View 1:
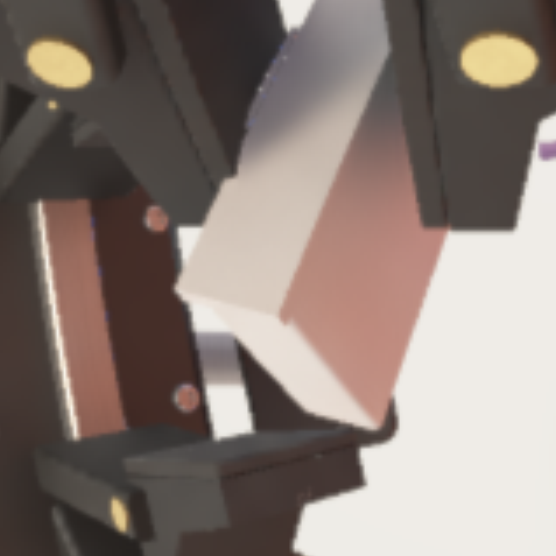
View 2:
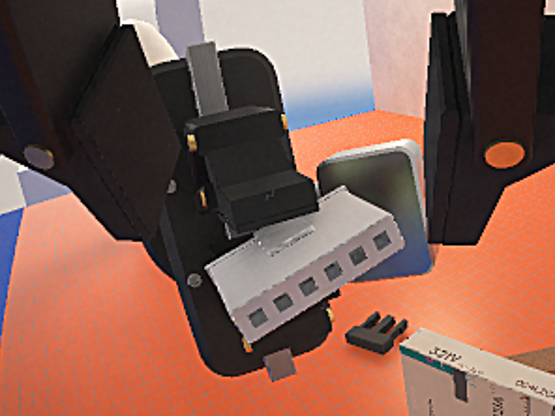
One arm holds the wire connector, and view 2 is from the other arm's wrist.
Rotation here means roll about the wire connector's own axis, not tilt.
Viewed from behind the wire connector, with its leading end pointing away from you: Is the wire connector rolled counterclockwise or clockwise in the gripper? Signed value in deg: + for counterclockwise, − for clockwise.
-15
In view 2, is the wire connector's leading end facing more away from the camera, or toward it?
toward
